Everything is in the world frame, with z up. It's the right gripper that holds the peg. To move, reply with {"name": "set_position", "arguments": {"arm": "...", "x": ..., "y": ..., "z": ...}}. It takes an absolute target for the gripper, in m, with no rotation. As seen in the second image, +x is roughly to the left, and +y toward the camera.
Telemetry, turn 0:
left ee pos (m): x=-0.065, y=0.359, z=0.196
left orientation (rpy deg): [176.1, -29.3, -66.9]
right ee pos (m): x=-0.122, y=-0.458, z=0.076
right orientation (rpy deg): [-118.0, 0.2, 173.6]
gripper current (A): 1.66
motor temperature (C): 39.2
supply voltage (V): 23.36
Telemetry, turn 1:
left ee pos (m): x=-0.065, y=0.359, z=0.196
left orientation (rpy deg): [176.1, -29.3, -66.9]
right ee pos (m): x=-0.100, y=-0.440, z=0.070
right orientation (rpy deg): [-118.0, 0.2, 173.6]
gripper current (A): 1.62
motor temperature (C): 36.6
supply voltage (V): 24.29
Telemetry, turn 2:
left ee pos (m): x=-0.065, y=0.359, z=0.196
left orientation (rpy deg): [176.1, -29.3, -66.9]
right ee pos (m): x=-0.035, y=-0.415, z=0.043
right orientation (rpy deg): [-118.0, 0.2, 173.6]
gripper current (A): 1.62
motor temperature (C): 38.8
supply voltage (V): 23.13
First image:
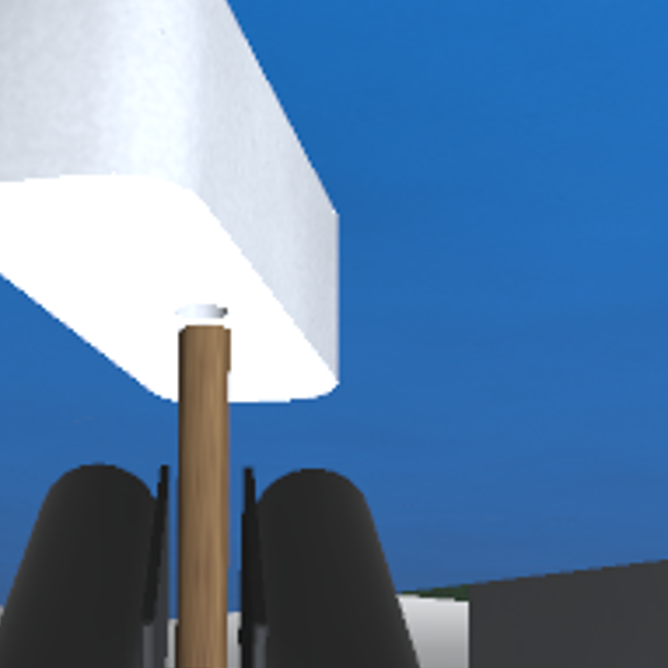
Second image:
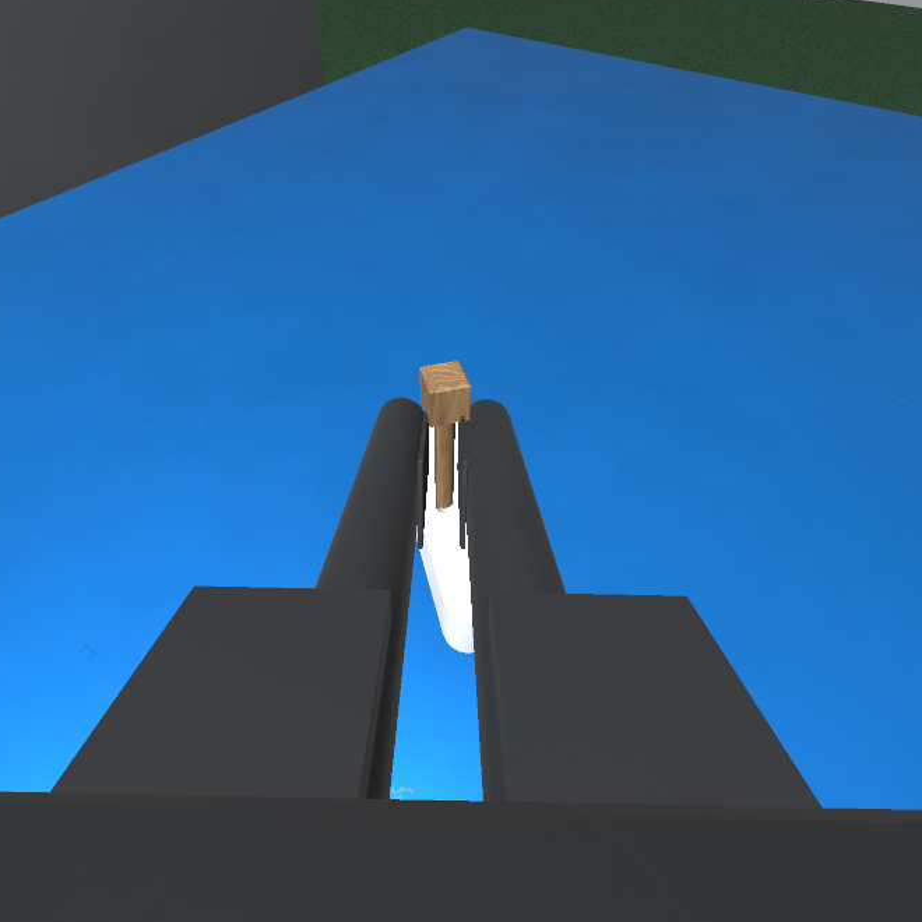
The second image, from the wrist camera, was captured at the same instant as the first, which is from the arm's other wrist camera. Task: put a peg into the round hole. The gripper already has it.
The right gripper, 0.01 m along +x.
{"name": "set_position", "arguments": {"arm": "right", "x": -0.025, "y": -0.415, "z": 0.043}}
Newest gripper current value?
1.62 A
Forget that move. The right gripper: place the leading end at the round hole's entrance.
{"name": "set_position", "arguments": {"arm": "right", "x": -0.035, "y": -0.415, "z": 0.041}}
